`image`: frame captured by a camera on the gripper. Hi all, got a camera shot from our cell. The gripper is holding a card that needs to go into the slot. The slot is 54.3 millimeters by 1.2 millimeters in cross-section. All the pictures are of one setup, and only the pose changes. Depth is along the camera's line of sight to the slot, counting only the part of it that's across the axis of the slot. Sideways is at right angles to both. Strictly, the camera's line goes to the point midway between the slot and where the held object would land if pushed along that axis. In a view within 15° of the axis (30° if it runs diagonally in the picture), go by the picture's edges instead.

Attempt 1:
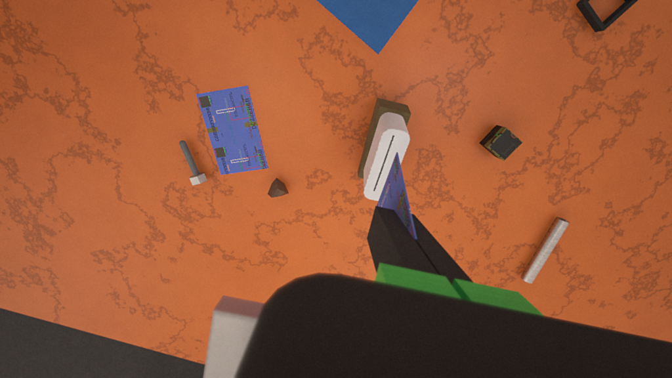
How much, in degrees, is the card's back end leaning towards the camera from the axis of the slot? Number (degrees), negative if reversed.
0

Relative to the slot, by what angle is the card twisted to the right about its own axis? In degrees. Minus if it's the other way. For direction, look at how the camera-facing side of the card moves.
0

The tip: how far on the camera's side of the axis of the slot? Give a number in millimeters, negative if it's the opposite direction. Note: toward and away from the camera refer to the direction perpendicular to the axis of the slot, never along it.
0.0
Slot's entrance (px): (383, 165)
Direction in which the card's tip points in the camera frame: [0.08, -0.56, 0.83]

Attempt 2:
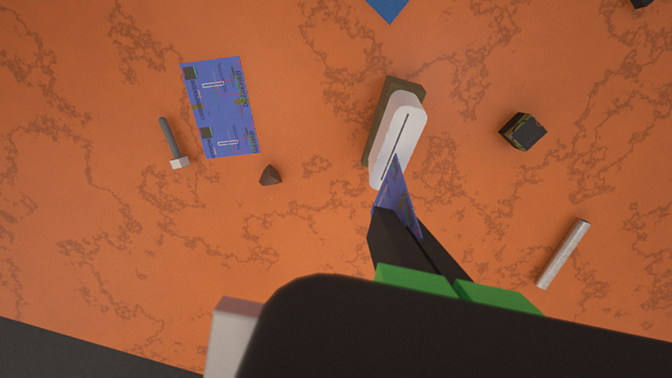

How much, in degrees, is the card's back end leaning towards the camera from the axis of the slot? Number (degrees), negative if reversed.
0

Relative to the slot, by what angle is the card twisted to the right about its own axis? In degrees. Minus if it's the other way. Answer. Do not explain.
1

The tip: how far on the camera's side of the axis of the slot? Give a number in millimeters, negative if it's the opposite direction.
-23.7
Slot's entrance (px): (393, 149)
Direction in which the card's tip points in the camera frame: [0.04, -0.55, 0.84]

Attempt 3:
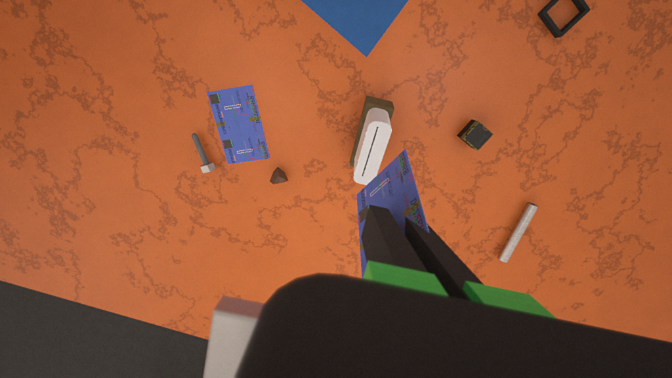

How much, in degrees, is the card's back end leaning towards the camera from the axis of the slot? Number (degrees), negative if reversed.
-11

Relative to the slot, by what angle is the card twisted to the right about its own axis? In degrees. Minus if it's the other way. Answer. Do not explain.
23

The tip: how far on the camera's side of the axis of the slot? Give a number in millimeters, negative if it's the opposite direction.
17.1
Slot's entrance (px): (369, 152)
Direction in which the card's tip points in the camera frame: [0.01, -0.71, 0.71]

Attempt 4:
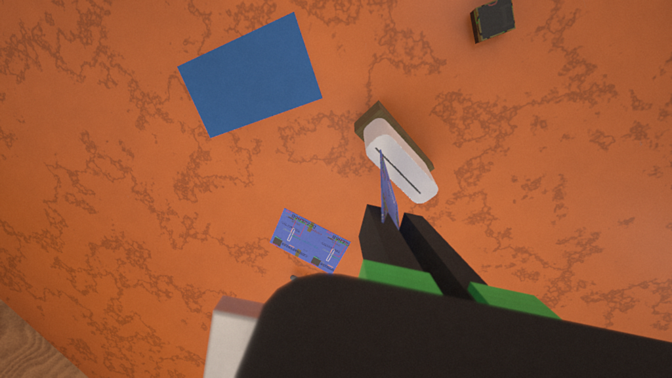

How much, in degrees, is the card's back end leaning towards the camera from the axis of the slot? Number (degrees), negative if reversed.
-6

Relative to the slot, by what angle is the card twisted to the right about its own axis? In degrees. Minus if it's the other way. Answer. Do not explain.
26
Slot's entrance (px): (398, 171)
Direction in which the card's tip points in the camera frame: [0.11, -0.63, 0.77]

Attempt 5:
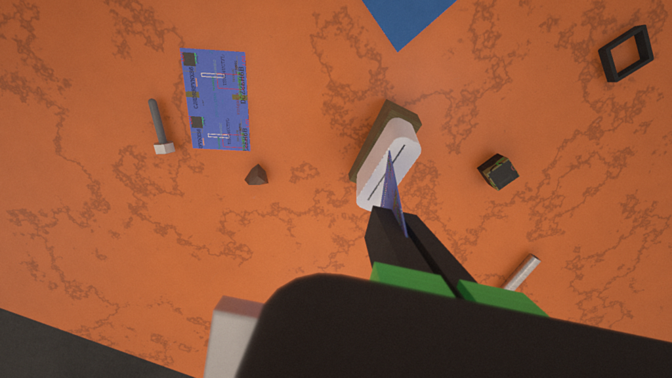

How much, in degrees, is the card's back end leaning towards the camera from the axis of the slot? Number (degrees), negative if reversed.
-1

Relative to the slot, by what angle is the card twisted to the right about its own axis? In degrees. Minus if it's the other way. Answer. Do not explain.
-23

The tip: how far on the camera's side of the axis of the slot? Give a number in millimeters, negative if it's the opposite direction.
-3.8
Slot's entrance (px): (385, 174)
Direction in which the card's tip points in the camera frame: [0.06, -0.58, 0.82]

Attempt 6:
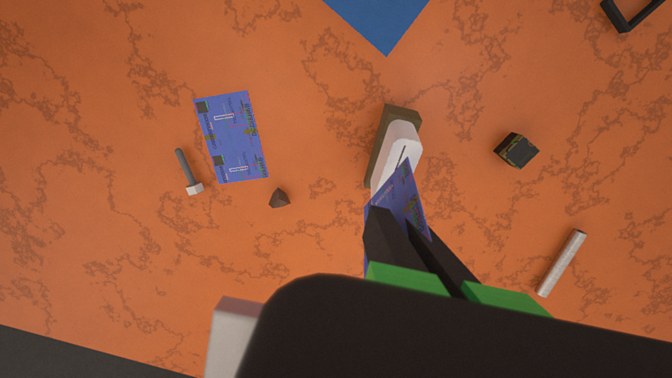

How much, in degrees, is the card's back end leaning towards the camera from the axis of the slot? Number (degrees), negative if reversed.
0

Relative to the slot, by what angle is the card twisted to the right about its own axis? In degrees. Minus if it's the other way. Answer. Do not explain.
19
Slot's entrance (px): (393, 176)
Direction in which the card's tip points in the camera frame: [0.08, -0.56, 0.83]

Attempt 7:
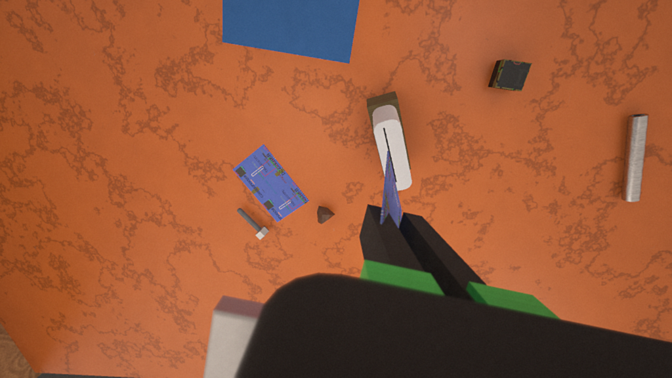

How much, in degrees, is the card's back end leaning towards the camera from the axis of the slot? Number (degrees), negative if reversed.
-1

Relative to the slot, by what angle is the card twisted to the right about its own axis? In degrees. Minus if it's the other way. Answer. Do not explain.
0

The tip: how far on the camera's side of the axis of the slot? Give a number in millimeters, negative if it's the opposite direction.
0.0
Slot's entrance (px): (390, 156)
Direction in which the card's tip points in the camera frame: [0.19, -0.59, 0.79]

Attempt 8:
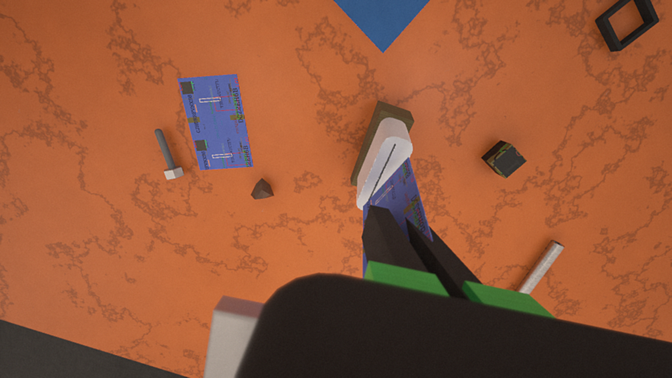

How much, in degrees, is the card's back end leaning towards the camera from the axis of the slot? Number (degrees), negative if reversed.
0

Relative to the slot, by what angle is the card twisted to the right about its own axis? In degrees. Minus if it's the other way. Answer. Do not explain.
16

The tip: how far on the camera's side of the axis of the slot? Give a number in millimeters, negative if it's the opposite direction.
-4.3
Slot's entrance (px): (380, 175)
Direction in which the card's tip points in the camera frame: [0.08, -0.56, 0.83]
